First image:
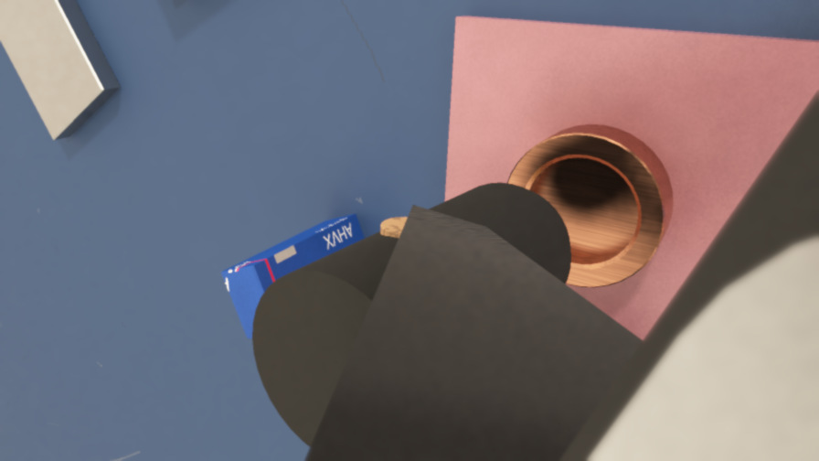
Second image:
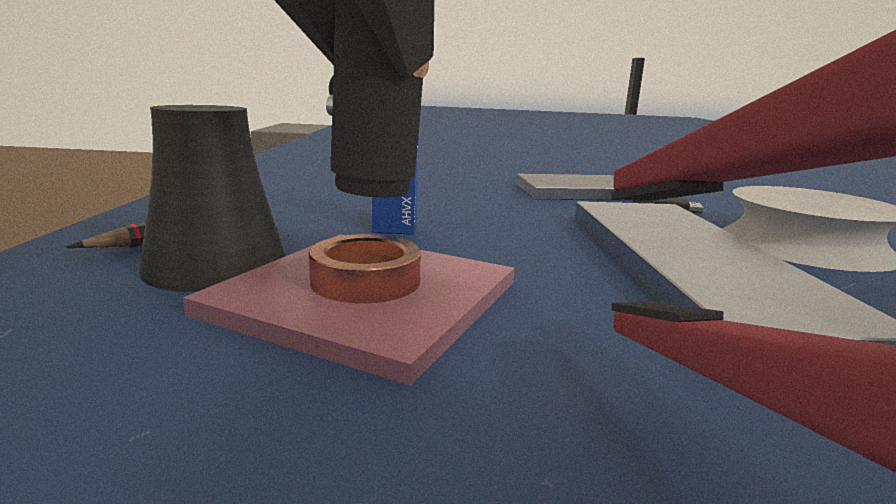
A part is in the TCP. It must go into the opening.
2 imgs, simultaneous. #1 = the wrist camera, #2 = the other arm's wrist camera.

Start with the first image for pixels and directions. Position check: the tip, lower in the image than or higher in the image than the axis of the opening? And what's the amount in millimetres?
2.2 mm lower
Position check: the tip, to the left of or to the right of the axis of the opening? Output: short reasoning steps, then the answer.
Tip at (515, 242), opening at (578, 213)
Gap along the axis ≈ 21.1 mm
Pushed straight in, it lands at (544, 215)
Its miss has a component of 33.4 px left
Scale that way ≈ 3.83 px/mm
Offset = 33.4 / 3.83 = 8.7 mm
=> left
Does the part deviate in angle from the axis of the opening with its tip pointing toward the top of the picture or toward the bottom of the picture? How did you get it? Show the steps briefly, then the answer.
Tip at (515, 242)
50 mm back along its center line: (398, 324)
If it were straight, that would be at (406, 339)
The difference has a component of 12.9 px toward the top of the picture
At about 5.12 px/mm, that's 12.9 / 5.12 = 2.5 mm
Its back end leans asin(2.5 / 50) = 3° that way, so its tip points toward the bottom of the picture
=> down
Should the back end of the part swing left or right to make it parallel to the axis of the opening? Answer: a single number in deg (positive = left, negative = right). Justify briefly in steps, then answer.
Tip at (515, 242)
50 mm back along its center line: (398, 324)
If it were straight, that would be at (406, 339)
The difference has a component of 8.7 px left
At about 5.27 px/mm, that's 8.7 / 5.27 = 1.7 mm
Its back end leans asin(1.7 / 50) = 2° that way, so its tip points right
=> -2
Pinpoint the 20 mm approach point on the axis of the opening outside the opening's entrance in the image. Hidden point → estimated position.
(553, 239)
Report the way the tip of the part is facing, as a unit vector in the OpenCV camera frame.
[0.54, -0.26, 0.80]
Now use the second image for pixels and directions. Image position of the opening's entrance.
(365, 249)
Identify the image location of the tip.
(372, 189)
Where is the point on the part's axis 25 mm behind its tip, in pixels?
(376, 121)
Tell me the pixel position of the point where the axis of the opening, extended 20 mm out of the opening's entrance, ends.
(365, 197)
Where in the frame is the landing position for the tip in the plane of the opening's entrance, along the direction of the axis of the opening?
(372, 242)
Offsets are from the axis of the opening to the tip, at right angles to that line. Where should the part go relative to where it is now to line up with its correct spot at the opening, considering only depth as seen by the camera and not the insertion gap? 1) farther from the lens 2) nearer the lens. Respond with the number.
2
